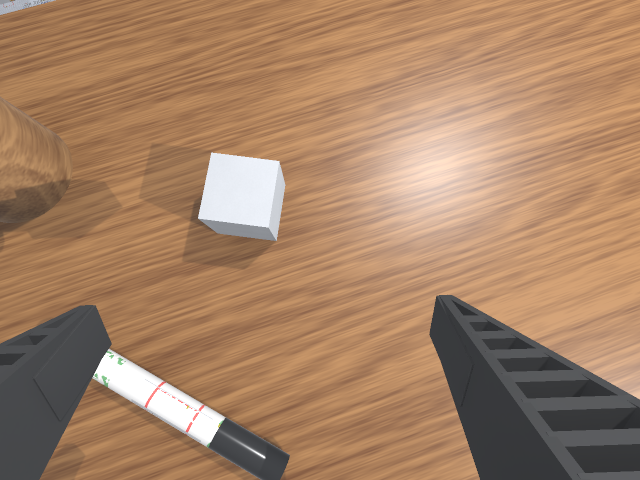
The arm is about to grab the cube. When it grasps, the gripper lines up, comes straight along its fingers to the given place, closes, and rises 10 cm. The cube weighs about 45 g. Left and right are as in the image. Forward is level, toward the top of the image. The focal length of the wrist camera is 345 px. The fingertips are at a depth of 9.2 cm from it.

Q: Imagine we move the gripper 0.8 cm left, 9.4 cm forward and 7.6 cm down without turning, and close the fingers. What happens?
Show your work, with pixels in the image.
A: Open fingertips: (196, 135) and (359, 131)
Their height above the table: 4.0 cm
Way in: clear.
Between the pads: nothing. They close 0.2 cm to the side of it.
Answer: The fingers miss it, and close on air.

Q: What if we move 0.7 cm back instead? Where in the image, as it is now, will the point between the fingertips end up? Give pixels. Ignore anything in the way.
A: (268, 346)

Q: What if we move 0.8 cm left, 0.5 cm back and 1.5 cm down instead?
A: (249, 335)

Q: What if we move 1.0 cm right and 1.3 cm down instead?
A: (308, 318)

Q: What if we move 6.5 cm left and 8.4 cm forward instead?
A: (67, 43)

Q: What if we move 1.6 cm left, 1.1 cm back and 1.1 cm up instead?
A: (192, 370)
